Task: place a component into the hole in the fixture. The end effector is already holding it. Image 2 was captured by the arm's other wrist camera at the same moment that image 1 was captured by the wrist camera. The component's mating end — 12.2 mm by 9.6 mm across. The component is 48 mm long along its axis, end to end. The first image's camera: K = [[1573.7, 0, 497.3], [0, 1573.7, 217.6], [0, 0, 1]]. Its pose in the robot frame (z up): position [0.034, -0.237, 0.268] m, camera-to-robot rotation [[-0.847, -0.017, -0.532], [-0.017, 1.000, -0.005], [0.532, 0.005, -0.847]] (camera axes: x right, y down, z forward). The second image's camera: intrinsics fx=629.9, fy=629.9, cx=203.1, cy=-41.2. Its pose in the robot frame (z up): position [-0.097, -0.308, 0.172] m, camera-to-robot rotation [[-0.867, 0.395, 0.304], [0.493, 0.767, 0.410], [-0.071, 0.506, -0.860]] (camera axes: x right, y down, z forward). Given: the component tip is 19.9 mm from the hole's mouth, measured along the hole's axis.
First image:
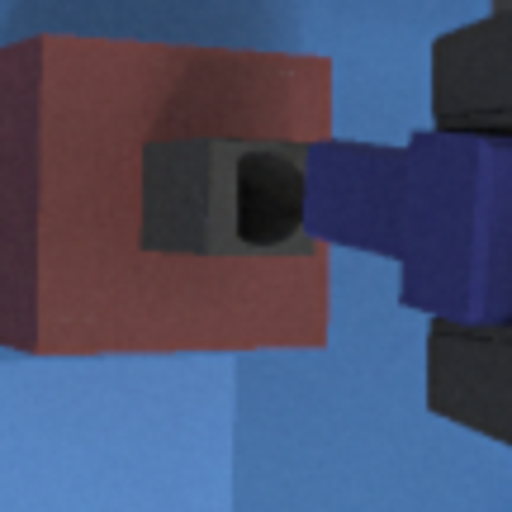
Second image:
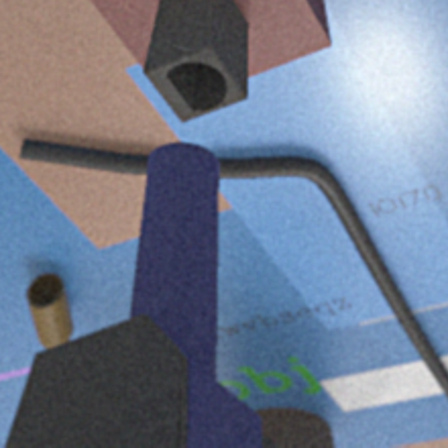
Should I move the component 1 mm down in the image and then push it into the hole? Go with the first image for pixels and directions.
Not yet. Tilt the component's rear end 5° up in the image, pivoting on its tip. Then make that move, and slide it straight in.

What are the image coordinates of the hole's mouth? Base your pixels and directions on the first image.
(264, 197)

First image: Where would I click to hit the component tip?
(332, 190)

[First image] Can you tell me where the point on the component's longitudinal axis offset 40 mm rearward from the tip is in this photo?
(510, 224)

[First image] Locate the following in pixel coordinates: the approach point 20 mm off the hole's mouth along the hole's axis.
(332, 196)

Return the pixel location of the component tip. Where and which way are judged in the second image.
(182, 165)

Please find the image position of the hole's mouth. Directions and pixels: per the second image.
(195, 87)

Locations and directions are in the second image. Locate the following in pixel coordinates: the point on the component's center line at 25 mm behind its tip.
(171, 324)

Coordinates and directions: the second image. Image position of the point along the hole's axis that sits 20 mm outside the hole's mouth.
(185, 169)

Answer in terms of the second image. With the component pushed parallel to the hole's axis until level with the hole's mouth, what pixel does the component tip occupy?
(193, 84)

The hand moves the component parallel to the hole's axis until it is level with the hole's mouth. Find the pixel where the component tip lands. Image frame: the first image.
(263, 191)

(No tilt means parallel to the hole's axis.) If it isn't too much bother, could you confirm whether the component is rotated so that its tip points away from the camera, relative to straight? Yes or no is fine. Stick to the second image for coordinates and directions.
No

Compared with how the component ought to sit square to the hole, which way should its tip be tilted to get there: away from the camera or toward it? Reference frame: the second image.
Away from the camera
